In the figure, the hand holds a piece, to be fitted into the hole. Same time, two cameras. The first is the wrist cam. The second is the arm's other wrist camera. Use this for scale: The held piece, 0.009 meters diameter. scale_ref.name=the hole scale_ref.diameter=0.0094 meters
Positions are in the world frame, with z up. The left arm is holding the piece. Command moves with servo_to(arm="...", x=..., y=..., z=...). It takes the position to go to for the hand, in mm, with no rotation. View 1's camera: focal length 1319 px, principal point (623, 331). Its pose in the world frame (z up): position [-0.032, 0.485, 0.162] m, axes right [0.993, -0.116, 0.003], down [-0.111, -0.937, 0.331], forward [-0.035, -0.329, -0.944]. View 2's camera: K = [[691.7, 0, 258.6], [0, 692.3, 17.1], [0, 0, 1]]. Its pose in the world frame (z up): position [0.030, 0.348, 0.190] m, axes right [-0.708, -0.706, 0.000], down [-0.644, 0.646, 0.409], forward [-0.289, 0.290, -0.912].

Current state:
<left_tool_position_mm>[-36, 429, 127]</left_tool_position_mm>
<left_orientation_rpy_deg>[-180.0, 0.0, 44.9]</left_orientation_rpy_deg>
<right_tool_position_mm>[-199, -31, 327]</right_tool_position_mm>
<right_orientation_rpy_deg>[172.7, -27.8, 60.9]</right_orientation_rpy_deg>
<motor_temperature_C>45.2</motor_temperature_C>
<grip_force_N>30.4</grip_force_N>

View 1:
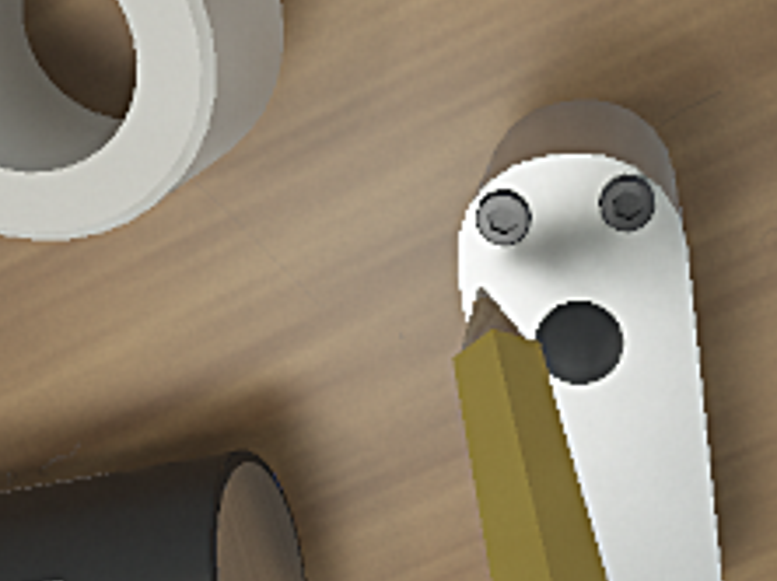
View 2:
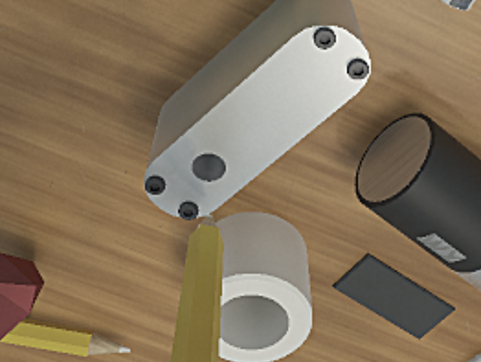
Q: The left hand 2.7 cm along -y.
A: servo_to(arm="left", x=-36, y=402, z=127)
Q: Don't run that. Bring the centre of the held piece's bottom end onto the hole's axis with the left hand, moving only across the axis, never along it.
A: servo_to(arm="left", x=-27, y=421, z=127)
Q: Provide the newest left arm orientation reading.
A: [-180.0, 0.0, 44.9]
